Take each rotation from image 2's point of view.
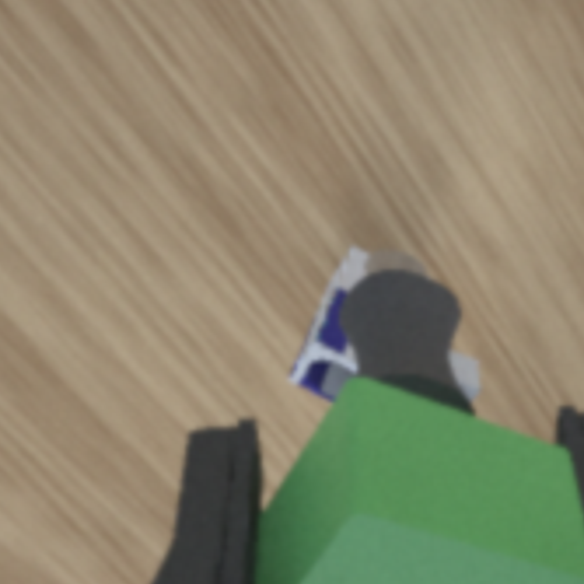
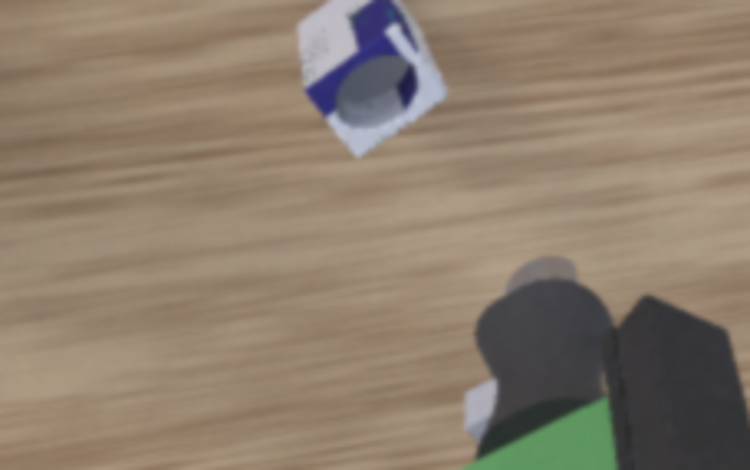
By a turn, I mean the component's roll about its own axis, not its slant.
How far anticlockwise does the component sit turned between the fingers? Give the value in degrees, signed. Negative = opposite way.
-28
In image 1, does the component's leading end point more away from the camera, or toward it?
away
